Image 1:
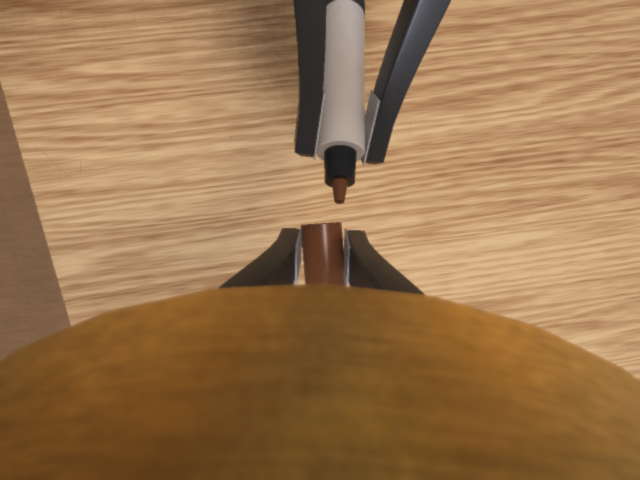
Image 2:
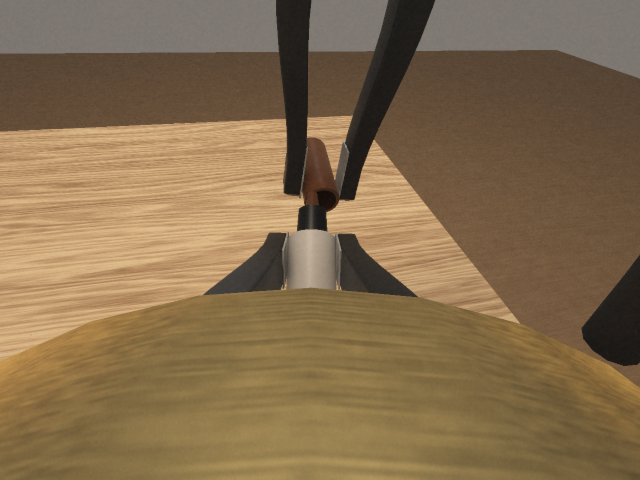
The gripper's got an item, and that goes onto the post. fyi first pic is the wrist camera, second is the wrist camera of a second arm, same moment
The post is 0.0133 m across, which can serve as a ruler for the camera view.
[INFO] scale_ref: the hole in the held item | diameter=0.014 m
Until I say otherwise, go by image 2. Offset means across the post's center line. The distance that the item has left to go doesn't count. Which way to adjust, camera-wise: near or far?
Near.
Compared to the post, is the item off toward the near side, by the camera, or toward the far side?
Toward the far side, 14.9 mm.
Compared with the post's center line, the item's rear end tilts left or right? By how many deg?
9° left
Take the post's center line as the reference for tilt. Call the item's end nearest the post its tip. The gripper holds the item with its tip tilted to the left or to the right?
The tip is tilted to the right.
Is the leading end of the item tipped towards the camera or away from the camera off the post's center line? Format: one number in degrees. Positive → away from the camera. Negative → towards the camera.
-18
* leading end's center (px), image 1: [321, 223]
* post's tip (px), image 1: [339, 201]
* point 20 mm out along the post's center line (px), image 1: [338, 251]
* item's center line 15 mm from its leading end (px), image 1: [323, 258]
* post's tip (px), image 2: [312, 193]
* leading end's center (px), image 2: [322, 201]
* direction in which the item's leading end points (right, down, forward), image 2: [0.16, 0.76, -0.63]
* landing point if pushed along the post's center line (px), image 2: [322, 209]
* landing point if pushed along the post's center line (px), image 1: [321, 214]
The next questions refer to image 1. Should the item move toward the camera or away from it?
toward
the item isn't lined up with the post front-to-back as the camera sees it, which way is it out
back, away from the camera
